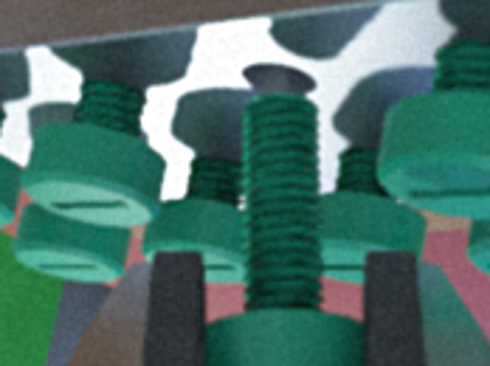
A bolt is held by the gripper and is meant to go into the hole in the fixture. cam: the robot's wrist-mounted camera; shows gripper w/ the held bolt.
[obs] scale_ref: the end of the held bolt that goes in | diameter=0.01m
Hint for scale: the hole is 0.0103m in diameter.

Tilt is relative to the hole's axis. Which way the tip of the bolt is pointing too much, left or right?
It points too much to the left.

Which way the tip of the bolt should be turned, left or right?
It should be turned to the right.

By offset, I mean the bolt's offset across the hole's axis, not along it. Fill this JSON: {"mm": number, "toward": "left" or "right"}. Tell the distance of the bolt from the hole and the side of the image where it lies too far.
{"mm": 1.0, "toward": "right"}

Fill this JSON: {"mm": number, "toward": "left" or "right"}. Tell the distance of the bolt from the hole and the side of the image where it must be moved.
{"mm": 1.0, "toward": "left"}

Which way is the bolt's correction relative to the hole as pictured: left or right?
Left

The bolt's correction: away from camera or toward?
Away from the camera.

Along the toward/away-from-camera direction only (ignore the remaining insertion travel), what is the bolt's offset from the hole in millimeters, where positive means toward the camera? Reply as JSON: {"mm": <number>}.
{"mm": 3.2}

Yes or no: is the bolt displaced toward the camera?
Yes
